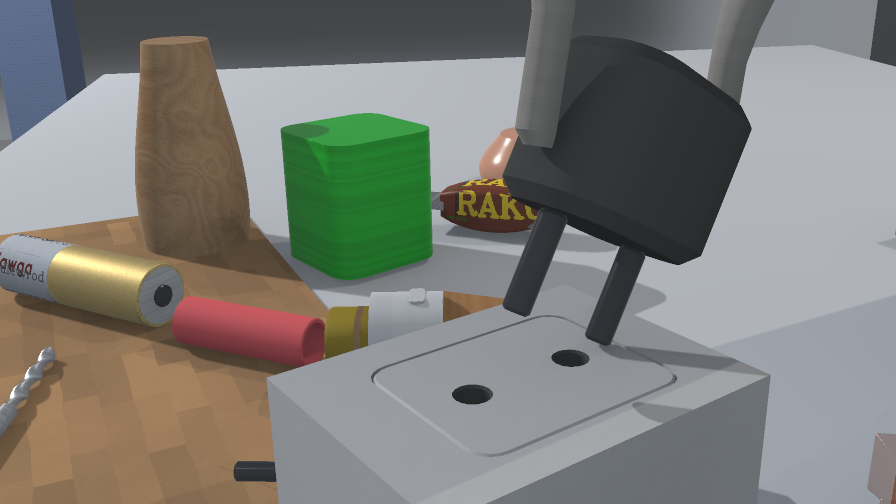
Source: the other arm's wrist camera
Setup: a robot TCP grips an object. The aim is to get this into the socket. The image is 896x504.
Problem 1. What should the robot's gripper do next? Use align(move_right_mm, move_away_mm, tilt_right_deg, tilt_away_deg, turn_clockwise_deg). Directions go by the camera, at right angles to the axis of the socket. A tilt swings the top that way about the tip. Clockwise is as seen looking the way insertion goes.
align(-5.0, -4.8, -21, -22, -1)
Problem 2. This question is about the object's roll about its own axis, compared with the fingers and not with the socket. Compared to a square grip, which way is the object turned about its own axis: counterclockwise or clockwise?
clockwise
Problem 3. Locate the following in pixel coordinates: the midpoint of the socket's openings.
(523, 375)
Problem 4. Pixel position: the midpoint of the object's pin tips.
(557, 328)
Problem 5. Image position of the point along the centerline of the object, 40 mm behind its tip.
(654, 83)
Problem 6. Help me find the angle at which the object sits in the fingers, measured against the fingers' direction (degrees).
15.4°
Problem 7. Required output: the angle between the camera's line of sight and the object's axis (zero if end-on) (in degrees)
87.9°
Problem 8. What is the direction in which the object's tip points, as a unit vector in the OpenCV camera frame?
[-0.37, 0.93, 0.01]
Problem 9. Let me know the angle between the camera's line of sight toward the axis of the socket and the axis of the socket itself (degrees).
62.3°
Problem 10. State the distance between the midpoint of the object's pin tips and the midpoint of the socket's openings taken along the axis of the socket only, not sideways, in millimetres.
5.7 mm
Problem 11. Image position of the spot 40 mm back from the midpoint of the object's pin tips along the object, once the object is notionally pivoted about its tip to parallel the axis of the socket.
(562, 63)
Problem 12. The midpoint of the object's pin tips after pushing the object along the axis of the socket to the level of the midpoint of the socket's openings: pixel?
(556, 361)
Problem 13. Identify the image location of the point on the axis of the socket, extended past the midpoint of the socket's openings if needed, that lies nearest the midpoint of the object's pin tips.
(523, 340)
